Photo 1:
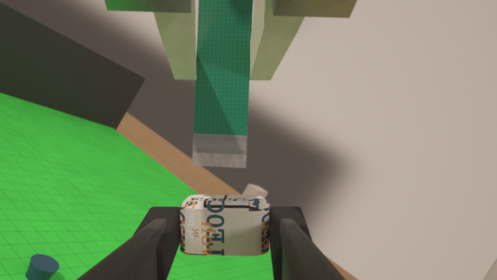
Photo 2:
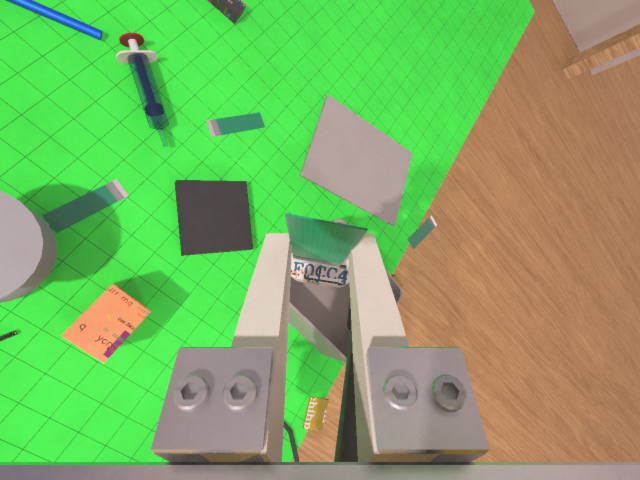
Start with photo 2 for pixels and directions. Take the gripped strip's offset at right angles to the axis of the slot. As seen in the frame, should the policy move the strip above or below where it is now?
Above

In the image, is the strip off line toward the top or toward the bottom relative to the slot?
Toward the bottom

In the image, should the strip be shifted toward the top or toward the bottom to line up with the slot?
Toward the top

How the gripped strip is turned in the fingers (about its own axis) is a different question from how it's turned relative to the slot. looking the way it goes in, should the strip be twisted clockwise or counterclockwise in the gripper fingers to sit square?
counterclockwise

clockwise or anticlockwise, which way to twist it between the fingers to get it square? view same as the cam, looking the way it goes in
anticlockwise

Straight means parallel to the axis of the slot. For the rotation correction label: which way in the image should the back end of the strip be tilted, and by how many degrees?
Left, 2°

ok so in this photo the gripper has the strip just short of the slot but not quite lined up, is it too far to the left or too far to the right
too far to the left

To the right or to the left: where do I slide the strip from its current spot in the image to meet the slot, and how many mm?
To the right, 3.5 mm
